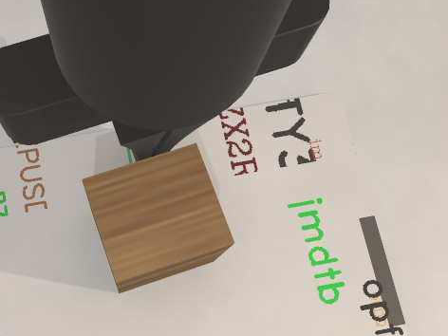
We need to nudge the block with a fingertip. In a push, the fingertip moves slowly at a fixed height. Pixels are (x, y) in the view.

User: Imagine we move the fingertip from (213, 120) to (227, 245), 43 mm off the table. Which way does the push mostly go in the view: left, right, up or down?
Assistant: down

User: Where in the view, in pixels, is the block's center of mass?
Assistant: (154, 224)

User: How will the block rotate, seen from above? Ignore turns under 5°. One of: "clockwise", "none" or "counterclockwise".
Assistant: clockwise
